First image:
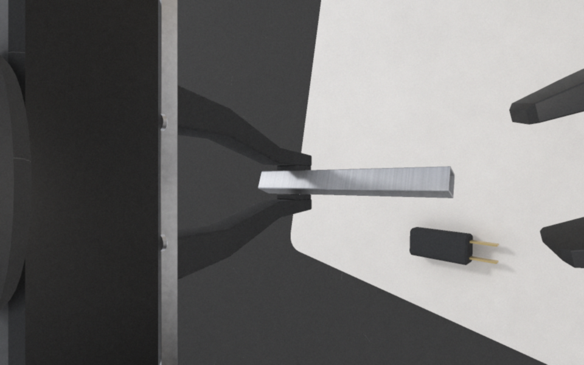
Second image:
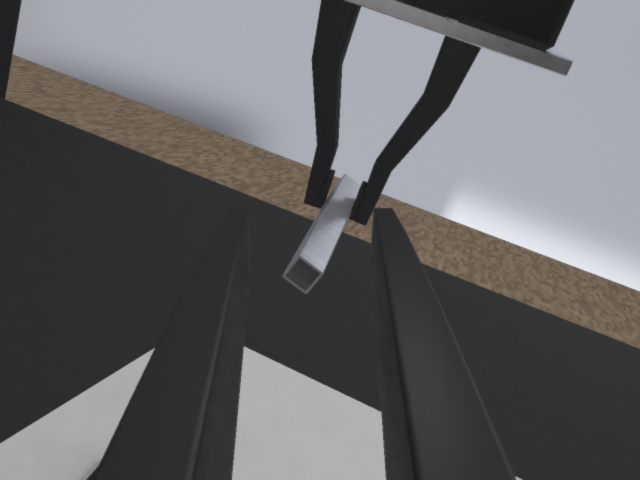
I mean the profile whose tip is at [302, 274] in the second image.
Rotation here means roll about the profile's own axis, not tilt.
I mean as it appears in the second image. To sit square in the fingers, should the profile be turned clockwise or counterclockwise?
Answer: Counterclockwise
